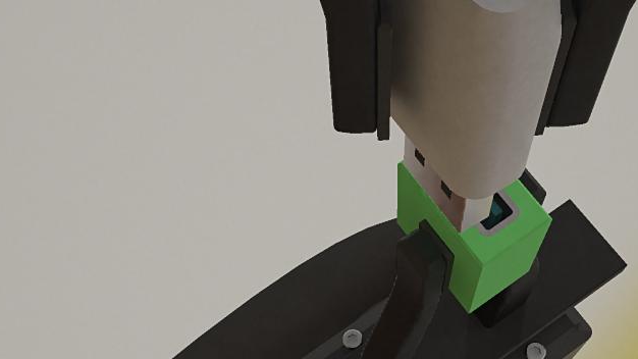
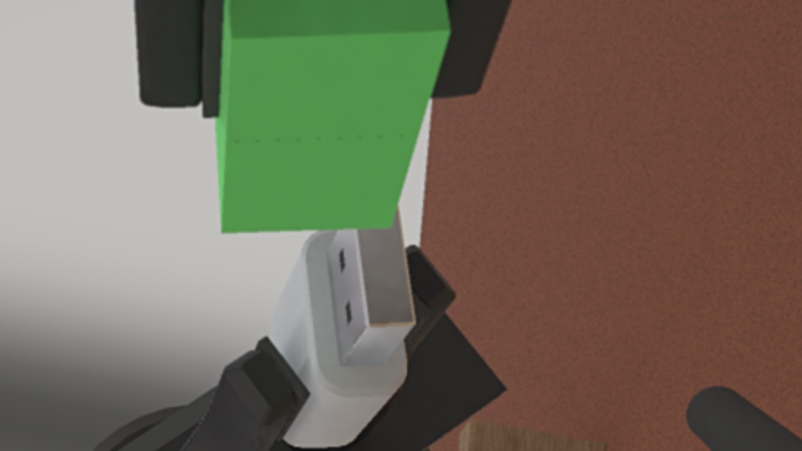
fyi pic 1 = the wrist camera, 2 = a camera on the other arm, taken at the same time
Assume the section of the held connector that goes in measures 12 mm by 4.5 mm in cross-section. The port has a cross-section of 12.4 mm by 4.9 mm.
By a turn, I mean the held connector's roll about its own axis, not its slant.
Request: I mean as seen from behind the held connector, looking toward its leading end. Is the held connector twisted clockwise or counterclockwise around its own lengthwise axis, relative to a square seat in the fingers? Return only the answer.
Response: counterclockwise
